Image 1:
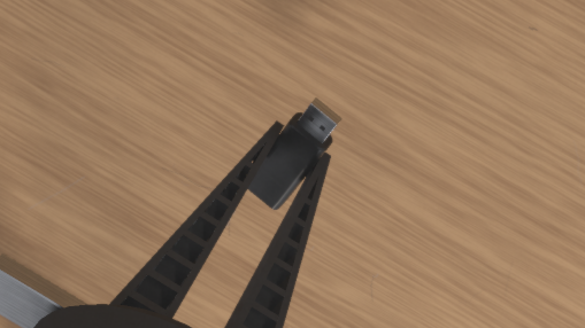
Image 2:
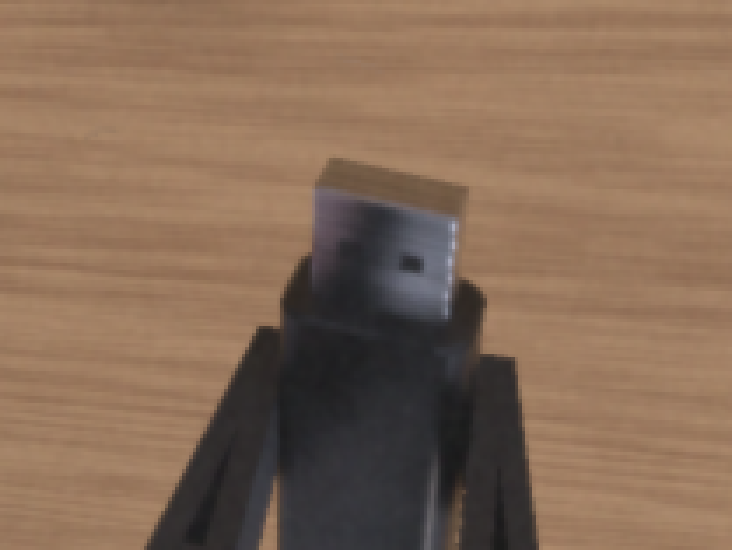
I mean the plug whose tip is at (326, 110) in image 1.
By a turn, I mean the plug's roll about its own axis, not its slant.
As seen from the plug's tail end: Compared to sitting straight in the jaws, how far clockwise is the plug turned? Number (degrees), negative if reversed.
-9
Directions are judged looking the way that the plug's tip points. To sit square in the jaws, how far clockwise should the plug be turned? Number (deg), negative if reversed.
+9
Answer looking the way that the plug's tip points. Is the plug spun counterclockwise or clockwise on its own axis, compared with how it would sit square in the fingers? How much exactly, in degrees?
9 degrees counterclockwise
